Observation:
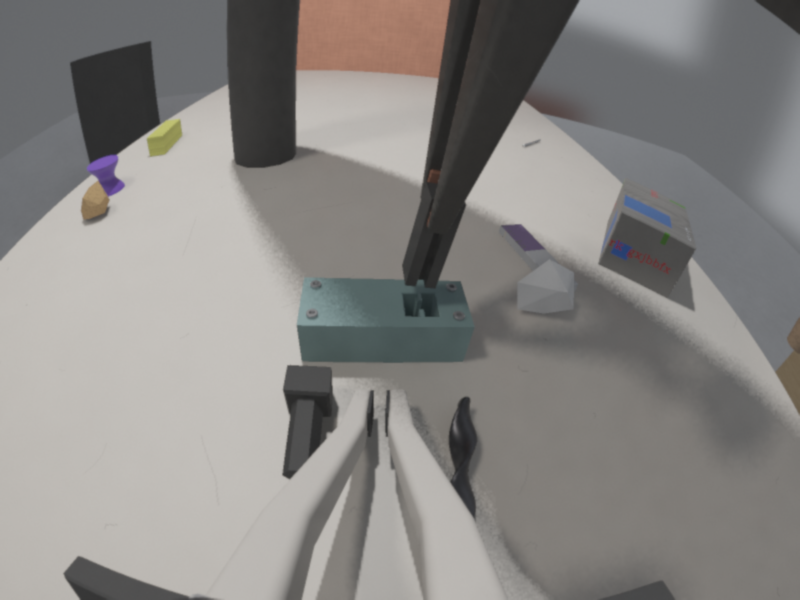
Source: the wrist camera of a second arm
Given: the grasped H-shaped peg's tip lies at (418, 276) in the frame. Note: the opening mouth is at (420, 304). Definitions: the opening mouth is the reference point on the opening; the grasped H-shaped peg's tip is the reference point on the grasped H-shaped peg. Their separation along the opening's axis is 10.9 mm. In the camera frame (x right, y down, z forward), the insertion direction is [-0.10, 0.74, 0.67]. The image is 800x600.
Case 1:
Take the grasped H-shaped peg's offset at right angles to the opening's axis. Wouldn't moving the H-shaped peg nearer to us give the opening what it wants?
Yes
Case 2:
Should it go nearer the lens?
Yes
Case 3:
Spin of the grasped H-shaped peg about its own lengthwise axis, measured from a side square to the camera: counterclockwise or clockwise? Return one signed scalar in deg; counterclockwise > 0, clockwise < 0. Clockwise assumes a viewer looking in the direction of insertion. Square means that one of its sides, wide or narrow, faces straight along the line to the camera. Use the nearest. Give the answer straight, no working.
+19
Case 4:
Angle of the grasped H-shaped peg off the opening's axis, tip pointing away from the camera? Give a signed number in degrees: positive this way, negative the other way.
0
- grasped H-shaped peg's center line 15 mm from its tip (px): (428, 246)
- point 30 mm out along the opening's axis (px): (431, 242)
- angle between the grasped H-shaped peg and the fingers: 0 degrees
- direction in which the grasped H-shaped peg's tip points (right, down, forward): [-0.22, 0.71, 0.67]
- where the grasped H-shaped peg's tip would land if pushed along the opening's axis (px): (414, 297)
